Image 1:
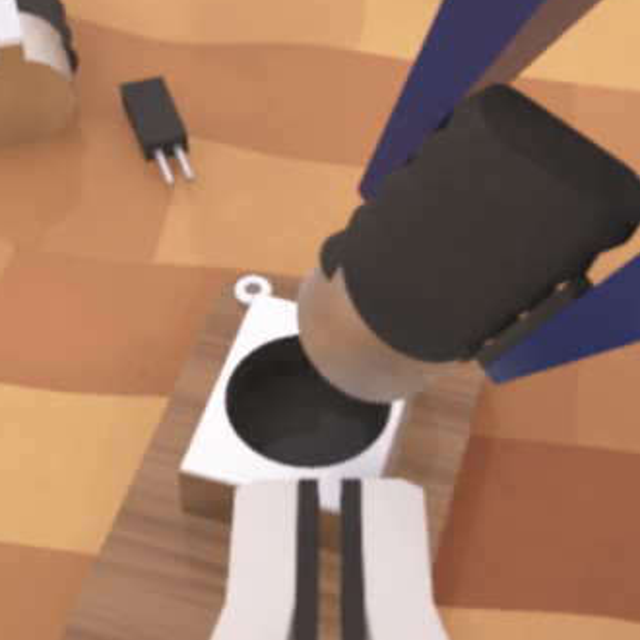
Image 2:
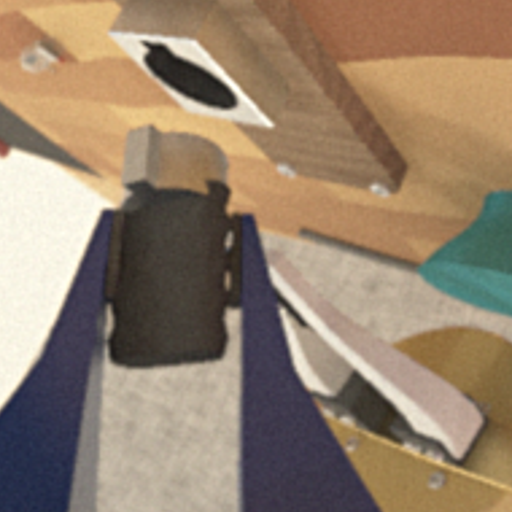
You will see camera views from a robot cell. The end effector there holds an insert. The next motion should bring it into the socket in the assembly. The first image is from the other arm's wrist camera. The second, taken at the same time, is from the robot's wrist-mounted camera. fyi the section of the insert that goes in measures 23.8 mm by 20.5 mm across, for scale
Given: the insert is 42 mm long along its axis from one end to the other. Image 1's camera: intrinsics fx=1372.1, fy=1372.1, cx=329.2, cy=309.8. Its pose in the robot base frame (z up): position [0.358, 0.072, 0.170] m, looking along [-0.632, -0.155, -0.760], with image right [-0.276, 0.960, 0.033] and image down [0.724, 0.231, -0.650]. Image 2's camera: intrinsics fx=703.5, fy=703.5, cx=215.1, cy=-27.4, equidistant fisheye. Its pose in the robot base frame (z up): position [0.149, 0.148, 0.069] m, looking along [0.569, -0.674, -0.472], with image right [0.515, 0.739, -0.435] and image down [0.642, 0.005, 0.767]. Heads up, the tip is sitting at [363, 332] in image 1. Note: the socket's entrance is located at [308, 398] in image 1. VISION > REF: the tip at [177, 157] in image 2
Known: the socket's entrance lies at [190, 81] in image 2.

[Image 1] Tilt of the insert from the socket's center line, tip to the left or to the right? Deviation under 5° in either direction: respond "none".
Left

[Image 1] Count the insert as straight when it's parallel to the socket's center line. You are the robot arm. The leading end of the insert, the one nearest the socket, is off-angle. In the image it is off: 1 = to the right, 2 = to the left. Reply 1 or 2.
2

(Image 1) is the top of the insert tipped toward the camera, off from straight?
yes

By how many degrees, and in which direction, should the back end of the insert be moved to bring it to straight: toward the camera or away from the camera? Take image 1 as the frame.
8°, away from the camera

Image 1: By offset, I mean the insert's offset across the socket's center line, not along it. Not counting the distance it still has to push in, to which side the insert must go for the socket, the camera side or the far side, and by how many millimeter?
To the far side, 2 mm.
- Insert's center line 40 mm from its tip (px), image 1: [553, 165]
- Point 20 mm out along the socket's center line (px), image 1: [311, 303]
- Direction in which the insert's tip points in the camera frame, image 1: [-0.48, 0.45, 0.75]
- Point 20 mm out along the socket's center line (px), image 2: [146, 160]
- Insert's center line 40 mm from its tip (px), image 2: [165, 348]
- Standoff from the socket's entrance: 17 mm
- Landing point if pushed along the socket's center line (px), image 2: [215, 86]
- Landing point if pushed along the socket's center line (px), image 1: [356, 413]

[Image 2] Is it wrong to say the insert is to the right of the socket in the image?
No

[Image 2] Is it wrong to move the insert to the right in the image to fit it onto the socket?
Yes
